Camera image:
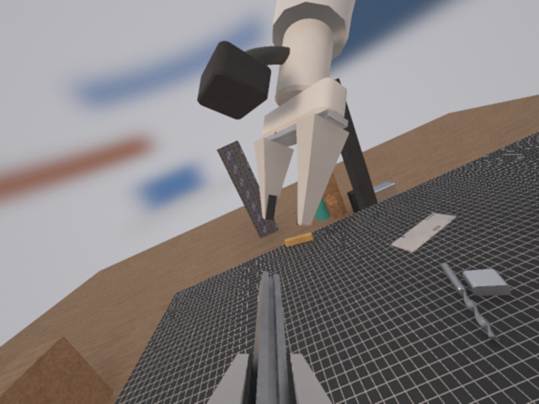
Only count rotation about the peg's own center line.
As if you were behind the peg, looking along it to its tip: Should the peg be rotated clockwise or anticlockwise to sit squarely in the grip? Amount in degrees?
15° anticlockwise
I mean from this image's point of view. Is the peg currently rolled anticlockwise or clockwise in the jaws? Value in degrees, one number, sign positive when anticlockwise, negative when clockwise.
-15
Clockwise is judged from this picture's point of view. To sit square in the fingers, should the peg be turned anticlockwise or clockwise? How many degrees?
15° anticlockwise
